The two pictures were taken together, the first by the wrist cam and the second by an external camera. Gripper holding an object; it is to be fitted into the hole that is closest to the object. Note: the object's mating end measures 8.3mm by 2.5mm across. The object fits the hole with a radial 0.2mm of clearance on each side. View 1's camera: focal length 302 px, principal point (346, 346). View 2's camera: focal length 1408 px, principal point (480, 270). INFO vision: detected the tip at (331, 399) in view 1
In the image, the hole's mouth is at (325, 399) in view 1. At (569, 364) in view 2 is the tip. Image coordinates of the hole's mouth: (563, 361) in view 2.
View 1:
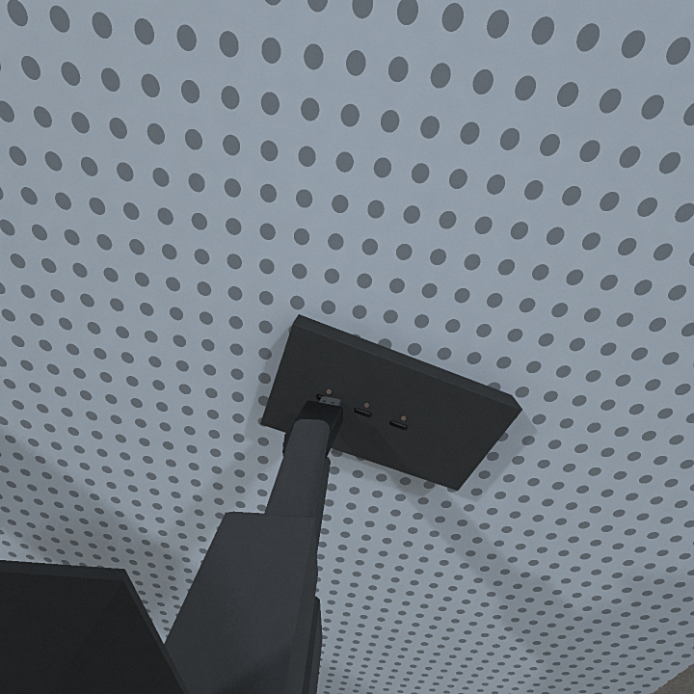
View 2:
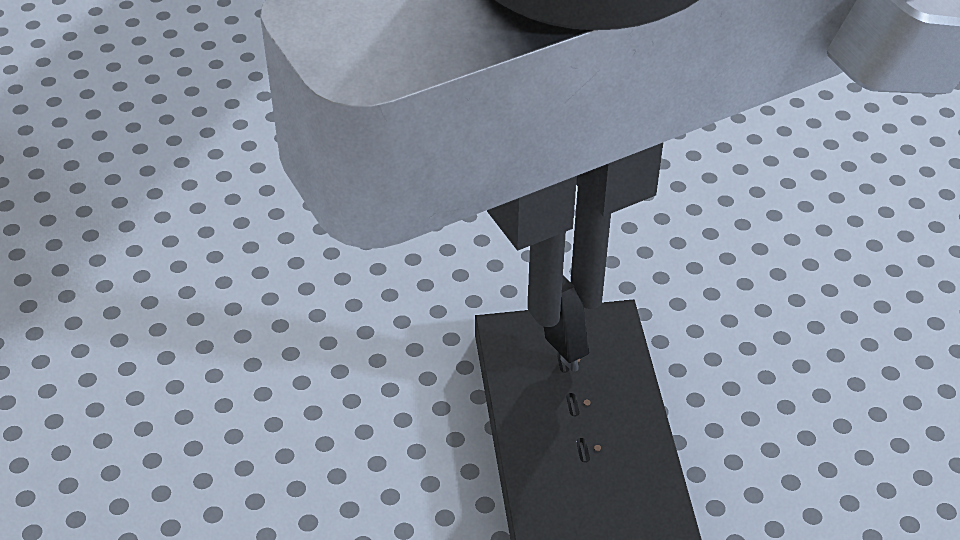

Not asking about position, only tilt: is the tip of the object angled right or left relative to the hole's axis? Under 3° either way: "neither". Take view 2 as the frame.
right
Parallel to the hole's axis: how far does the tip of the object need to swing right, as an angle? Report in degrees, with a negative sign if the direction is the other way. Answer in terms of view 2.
-9
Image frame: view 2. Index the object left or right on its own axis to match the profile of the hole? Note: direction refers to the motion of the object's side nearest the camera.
left
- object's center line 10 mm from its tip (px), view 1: (322, 415)
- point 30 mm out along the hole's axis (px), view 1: (313, 453)
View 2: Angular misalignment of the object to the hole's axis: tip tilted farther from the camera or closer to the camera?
closer
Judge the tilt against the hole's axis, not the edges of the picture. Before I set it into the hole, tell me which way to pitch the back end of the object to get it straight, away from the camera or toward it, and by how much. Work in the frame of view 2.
Toward the camera by 9°
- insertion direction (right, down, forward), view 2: [0.00, 0.68, 0.74]
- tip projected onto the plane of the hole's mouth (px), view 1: (331, 398)
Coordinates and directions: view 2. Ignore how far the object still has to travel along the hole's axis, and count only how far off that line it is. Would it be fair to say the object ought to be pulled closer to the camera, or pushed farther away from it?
pushed
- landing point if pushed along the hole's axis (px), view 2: (569, 366)
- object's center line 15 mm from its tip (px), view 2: (564, 326)
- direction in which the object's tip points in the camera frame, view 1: [0.29, -0.44, 0.85]
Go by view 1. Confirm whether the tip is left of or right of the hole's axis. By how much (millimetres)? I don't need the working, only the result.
2.4 mm right
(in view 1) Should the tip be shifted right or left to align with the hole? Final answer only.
left
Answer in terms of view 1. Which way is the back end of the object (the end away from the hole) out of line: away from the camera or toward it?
Away from the camera
